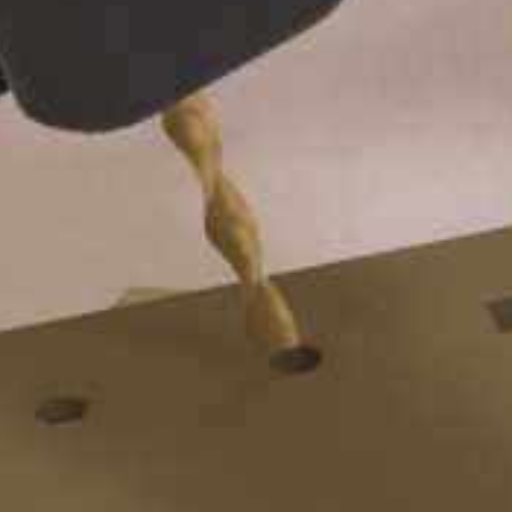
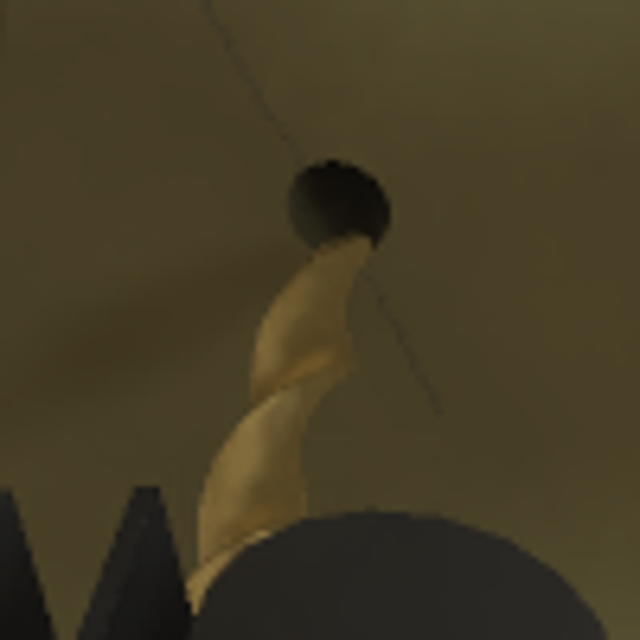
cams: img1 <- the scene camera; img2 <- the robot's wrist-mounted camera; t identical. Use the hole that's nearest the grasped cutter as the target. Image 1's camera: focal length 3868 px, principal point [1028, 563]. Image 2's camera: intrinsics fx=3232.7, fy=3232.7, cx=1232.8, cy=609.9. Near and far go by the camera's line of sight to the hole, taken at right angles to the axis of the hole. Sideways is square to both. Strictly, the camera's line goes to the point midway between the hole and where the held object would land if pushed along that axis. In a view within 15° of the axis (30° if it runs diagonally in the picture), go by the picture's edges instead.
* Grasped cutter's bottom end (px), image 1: [276, 344]
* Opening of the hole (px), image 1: [296, 359]
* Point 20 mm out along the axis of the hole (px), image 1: [257, 104]
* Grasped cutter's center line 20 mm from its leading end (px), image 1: [183, 109]
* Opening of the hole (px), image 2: [338, 209]
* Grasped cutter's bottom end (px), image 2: [335, 262]
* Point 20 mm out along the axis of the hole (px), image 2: [205, 436]
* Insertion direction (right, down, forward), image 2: [-0.03, -0.47, 0.88]
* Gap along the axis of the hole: 1.8 mm
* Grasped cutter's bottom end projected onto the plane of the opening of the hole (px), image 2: [346, 243]
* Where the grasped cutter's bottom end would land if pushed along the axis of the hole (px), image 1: [279, 367]
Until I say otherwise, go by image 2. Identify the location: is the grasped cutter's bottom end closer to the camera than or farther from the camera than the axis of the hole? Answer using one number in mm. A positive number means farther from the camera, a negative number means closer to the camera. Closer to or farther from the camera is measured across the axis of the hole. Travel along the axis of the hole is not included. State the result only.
1.1
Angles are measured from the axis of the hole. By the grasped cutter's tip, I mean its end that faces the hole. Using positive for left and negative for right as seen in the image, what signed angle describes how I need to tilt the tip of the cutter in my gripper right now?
-6°
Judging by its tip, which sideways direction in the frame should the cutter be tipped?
Right
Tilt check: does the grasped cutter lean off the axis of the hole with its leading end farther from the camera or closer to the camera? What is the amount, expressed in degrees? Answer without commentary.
Closer, 10 degrees
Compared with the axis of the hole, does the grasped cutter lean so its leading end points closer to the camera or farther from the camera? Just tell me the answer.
Closer
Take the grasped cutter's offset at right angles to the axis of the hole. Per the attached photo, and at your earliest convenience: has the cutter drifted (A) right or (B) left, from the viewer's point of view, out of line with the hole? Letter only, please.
A
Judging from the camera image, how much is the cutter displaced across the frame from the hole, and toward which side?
0.8 mm toward the right
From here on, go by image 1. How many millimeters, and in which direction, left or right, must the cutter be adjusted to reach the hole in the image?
1.2 mm, right
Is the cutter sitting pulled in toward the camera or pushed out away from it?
Pulled in toward the camera, 0.7 mm.
